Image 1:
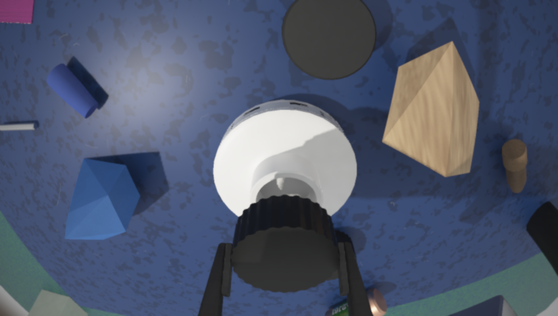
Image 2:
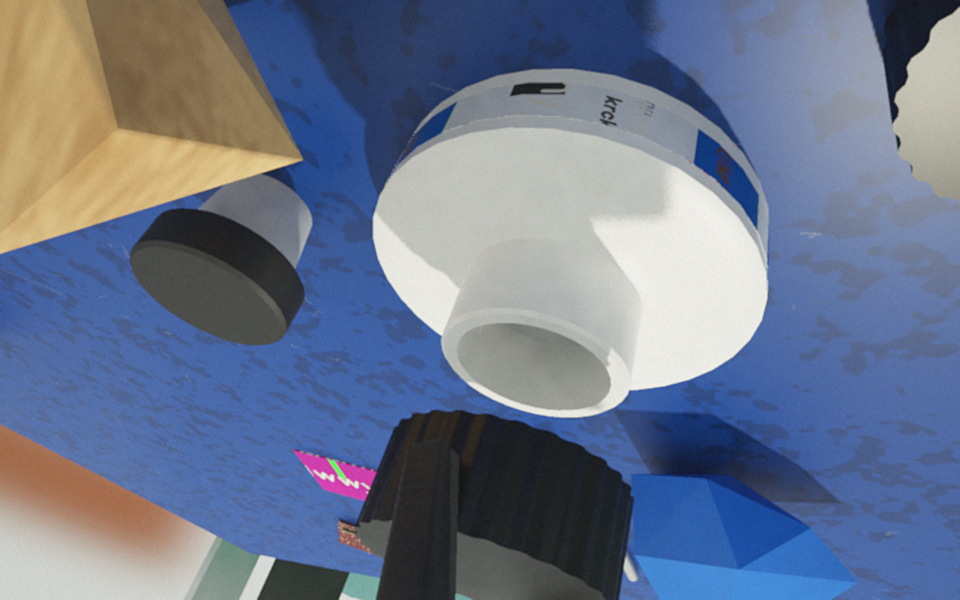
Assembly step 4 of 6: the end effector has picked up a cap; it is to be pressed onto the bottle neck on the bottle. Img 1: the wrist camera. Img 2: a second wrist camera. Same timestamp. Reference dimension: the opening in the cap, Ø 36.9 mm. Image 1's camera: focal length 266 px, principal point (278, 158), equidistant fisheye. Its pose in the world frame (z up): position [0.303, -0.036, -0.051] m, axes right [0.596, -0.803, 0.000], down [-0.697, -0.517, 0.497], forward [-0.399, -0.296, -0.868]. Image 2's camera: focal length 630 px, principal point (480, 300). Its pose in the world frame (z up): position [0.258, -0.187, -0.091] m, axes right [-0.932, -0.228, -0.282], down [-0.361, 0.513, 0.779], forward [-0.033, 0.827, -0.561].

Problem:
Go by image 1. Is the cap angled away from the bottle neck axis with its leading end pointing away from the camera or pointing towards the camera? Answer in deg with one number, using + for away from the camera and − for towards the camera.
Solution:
0

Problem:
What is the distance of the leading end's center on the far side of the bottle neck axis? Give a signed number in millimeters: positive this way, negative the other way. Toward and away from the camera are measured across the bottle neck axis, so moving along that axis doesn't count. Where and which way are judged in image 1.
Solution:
0

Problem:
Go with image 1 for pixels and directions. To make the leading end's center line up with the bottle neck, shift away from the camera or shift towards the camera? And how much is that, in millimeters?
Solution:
0 mm

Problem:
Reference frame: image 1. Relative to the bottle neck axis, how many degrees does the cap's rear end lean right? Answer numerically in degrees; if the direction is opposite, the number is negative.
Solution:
0

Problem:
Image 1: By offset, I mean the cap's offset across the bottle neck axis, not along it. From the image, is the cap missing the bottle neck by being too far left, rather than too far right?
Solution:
Yes

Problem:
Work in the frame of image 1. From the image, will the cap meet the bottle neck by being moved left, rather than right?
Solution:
No

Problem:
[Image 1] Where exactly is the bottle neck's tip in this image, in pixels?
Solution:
(286, 202)

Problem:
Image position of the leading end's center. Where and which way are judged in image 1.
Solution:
(284, 233)

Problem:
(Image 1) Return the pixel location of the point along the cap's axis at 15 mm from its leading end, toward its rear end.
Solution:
(285, 261)

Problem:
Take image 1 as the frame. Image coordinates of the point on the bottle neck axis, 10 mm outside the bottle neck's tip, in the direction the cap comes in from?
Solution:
(286, 217)

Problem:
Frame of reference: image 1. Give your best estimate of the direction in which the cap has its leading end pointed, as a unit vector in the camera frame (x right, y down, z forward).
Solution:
[0.00, -0.50, 0.87]

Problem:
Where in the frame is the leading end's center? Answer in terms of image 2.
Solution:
(508, 472)

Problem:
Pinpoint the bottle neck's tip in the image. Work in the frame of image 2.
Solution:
(531, 370)

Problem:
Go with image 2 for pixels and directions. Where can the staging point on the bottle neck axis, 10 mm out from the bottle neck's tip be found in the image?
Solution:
(518, 418)

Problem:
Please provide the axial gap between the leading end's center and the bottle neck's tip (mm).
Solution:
20 mm

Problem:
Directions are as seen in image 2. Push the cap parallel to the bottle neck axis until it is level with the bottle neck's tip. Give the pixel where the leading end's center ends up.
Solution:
(535, 373)

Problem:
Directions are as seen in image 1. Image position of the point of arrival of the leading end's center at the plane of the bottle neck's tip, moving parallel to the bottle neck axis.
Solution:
(283, 203)
